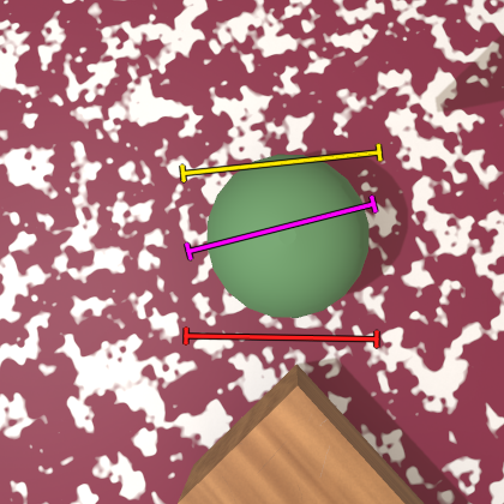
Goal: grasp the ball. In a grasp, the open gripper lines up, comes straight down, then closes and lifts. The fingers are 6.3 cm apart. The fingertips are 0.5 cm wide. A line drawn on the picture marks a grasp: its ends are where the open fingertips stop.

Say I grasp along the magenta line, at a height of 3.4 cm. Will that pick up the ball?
Yes.
